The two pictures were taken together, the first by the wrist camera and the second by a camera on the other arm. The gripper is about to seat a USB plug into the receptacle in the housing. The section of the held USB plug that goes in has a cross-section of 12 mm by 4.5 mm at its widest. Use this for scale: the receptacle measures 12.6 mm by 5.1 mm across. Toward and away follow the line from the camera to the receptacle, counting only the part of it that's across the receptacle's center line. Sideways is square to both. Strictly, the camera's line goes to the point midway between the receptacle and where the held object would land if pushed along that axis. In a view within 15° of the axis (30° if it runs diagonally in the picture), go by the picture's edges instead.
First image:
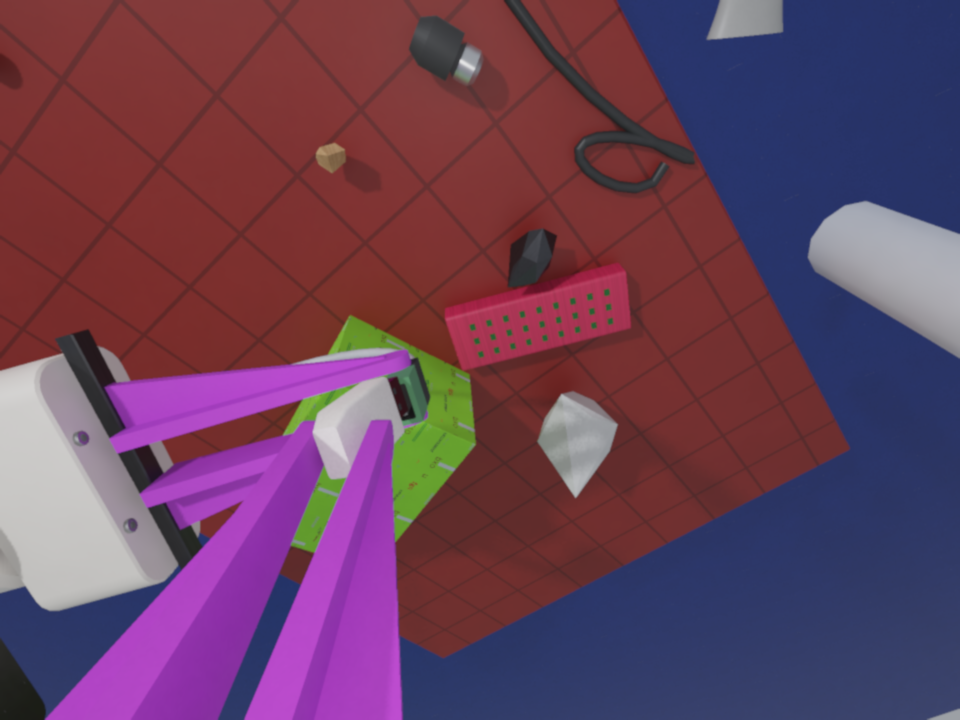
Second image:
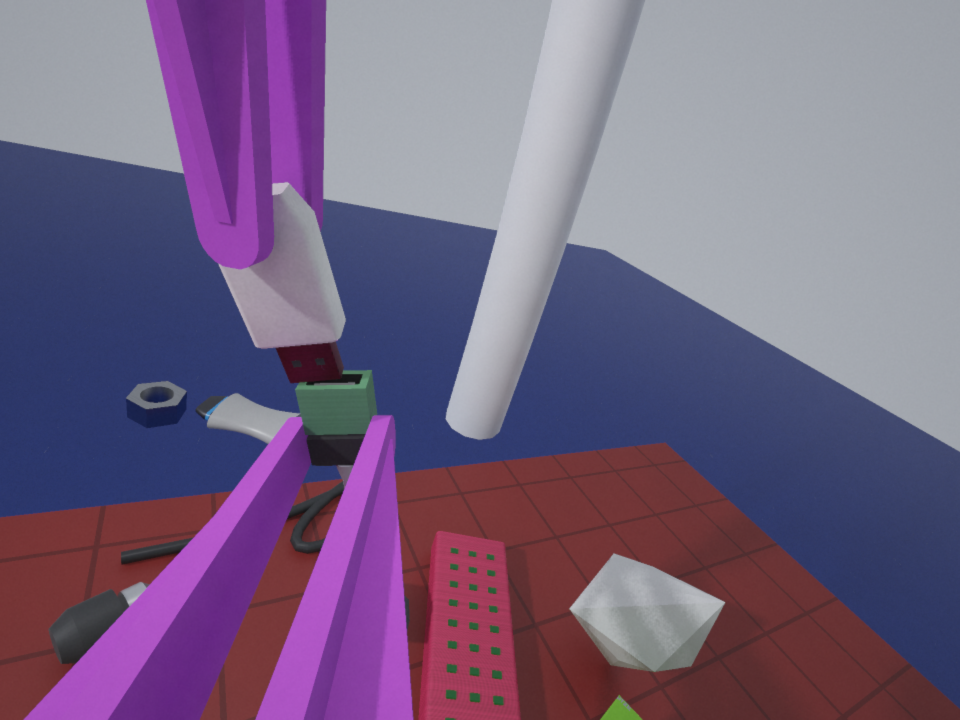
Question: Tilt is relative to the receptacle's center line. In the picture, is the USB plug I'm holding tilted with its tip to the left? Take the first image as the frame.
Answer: No

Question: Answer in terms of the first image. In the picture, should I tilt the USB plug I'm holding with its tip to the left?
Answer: Yes

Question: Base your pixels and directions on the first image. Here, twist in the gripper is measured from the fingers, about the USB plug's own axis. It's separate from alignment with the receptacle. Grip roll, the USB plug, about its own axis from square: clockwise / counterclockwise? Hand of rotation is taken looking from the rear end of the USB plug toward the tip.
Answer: counterclockwise

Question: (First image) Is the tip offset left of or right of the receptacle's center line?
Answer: left

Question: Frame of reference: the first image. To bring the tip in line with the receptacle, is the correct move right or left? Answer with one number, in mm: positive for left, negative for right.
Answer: -3

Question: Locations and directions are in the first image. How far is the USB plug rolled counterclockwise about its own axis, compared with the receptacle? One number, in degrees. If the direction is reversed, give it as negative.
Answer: +1

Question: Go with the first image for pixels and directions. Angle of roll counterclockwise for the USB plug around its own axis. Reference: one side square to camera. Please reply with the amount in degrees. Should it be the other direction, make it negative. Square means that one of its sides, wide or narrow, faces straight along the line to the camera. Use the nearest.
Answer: -27
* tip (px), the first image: x=397, y=394
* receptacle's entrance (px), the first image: x=403, y=402
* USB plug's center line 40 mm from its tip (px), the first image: x=339, y=447
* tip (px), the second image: x=317, y=375
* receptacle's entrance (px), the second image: x=334, y=379
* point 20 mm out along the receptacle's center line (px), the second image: x=321, y=301
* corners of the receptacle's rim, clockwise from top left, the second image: x=311, y=374, x=363, y=373, x=359, y=384, x=305, y=385
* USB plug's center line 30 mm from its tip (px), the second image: x=275, y=259
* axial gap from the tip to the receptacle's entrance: 2 mm
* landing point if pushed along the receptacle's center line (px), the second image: x=318, y=381
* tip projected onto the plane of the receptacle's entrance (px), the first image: x=398, y=392

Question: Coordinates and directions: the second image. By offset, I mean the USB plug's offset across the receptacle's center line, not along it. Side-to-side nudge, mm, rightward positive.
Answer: 4 mm

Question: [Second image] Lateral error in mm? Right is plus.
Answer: -4 mm

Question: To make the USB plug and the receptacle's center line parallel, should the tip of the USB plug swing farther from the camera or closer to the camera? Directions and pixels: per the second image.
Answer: closer

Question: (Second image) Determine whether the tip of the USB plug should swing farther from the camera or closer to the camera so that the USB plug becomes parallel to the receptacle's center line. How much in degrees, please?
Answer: closer, 8 degrees
